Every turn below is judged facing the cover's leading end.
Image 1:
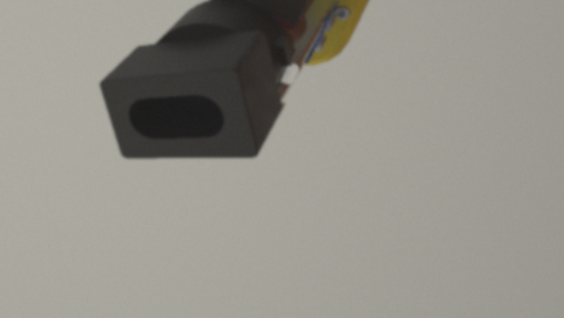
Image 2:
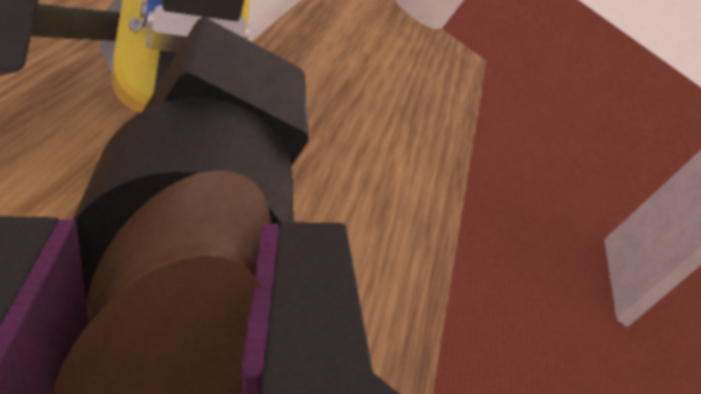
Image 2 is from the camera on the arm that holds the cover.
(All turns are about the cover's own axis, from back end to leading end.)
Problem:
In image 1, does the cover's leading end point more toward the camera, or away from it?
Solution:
Toward
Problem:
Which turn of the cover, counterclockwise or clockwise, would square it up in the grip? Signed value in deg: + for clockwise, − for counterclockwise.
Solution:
31
